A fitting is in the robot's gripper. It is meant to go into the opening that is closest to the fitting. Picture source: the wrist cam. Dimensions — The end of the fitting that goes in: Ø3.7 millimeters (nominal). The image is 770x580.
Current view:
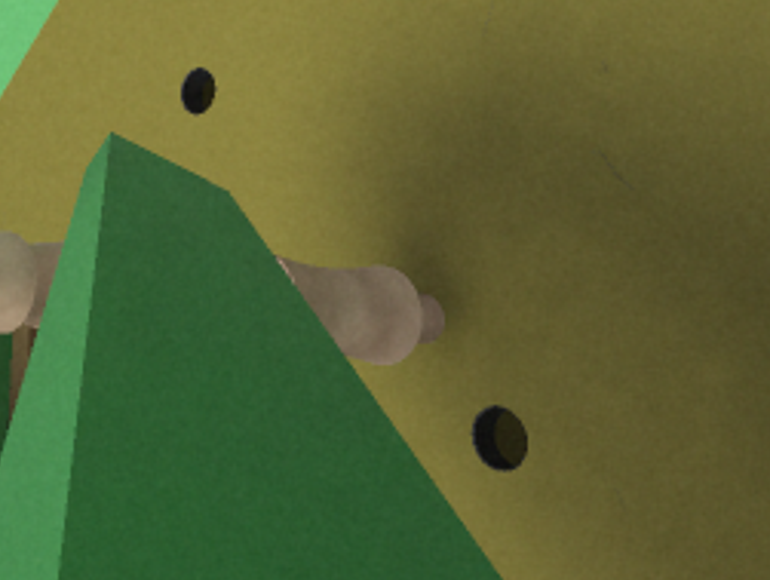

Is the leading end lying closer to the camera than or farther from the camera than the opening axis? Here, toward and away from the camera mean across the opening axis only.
farther
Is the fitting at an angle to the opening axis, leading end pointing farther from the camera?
no
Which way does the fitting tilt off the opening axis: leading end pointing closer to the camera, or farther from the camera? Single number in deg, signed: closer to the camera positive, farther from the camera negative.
+2
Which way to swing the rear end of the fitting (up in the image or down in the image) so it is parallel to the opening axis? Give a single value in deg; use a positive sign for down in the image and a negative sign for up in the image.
+1
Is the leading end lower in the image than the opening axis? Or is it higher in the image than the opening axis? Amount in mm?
8.3 mm higher
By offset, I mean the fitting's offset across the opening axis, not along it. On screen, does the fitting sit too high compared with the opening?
Yes
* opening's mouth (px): [499, 438]
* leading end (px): [424, 318]
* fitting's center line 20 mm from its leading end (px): [243, 302]
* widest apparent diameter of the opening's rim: 63 px
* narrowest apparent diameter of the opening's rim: 50 px
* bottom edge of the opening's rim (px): [502, 469]
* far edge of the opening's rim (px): [473, 437]
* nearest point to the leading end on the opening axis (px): [497, 438]
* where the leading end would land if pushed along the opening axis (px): [426, 318]
